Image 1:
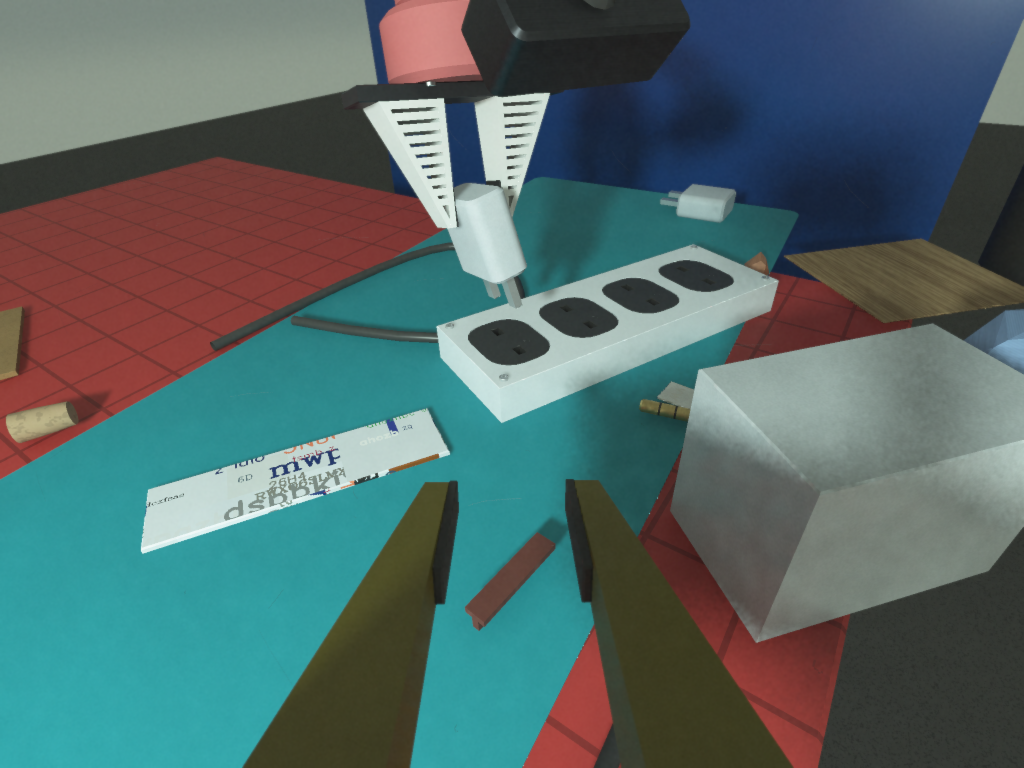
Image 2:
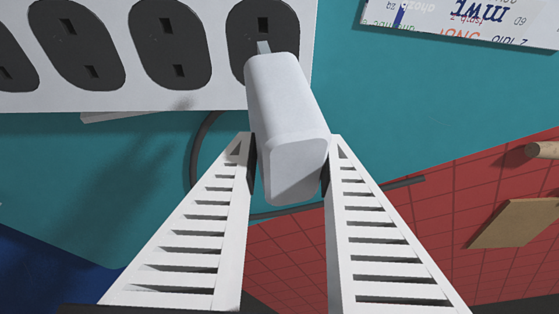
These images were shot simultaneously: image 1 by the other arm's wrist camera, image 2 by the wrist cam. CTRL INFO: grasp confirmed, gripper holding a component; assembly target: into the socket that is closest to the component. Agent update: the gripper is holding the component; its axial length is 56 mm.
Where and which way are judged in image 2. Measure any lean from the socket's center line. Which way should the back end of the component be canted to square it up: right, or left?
It should be canted left.
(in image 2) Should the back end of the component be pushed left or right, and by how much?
Left, 12°
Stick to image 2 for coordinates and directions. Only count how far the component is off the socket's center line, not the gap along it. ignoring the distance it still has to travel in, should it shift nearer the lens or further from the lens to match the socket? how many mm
nearer the lens, 1.0 mm
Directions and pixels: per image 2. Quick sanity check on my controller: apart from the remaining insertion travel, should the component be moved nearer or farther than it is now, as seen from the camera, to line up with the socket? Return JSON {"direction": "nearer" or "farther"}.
{"direction": "nearer"}
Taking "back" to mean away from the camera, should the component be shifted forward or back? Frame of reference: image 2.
forward
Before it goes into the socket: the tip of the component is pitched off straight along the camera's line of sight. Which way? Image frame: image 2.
Toward the lens
